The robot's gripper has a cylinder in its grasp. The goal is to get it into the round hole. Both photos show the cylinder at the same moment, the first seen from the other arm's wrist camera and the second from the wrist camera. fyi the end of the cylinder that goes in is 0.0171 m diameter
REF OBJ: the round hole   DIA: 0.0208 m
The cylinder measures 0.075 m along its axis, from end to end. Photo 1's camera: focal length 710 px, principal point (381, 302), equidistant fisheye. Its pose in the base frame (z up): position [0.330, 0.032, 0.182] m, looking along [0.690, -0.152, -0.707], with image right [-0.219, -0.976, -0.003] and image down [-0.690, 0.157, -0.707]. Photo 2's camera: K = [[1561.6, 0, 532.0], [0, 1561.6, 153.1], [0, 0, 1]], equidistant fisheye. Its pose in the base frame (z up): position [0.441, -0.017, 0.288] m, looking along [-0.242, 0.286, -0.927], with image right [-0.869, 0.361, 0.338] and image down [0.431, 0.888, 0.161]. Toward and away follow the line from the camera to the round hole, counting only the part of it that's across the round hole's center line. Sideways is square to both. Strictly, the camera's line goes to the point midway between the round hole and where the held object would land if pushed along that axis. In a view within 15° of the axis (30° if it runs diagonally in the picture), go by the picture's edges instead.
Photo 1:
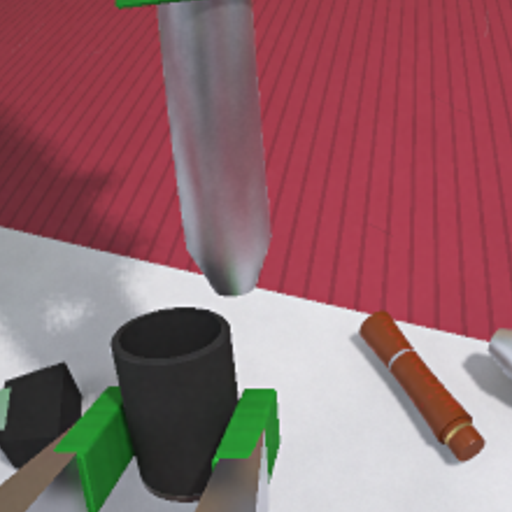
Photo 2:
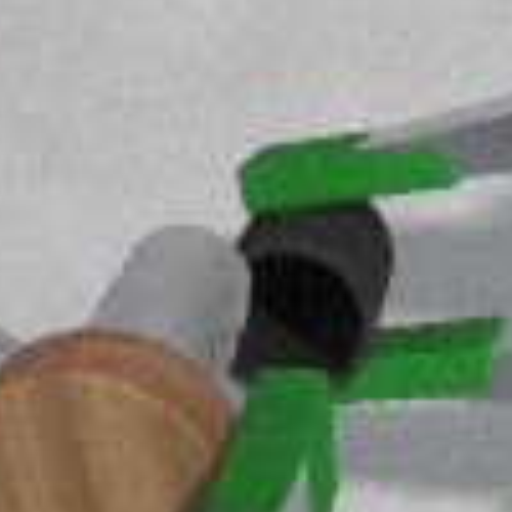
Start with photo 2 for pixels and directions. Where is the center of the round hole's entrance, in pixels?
(288, 323)
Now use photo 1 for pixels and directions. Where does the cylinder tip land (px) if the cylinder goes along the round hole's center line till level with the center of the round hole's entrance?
(237, 311)
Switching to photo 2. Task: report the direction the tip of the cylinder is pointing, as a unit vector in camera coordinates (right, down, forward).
[-0.06, -0.24, 0.97]
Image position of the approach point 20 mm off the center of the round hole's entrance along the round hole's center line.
(266, 376)
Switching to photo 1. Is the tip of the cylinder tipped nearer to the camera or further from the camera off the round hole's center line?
further
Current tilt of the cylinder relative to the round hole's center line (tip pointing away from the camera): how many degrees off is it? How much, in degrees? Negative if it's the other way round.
3
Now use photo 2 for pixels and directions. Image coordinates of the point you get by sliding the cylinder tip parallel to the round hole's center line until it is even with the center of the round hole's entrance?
(205, 251)
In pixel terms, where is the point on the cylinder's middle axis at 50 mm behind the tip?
(130, 411)
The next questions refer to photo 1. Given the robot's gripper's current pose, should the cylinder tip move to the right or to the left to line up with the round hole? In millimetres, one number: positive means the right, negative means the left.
-14.2
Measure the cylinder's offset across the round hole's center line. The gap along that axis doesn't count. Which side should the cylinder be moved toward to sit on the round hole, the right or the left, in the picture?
left
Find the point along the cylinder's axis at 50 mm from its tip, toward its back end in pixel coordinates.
(207, 38)
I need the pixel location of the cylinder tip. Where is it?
(235, 286)
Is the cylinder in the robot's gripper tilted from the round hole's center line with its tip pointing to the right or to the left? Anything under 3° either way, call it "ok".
ok
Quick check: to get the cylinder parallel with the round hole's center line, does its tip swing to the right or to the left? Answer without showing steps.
left
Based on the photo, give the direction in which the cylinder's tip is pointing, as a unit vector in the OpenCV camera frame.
[0.03, 0.88, 0.47]
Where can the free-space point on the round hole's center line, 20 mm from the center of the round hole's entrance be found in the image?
(156, 237)
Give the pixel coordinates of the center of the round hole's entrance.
(170, 332)
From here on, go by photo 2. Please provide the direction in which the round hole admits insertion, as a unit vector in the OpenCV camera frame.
[0.00, -0.23, 0.97]
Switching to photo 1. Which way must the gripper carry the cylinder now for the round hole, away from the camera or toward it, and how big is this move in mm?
Toward the camera, 5.5 mm.
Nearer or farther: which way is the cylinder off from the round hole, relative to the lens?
Farther
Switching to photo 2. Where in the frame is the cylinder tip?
(197, 263)
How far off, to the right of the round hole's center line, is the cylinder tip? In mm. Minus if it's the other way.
-14.9
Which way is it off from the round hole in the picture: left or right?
Left
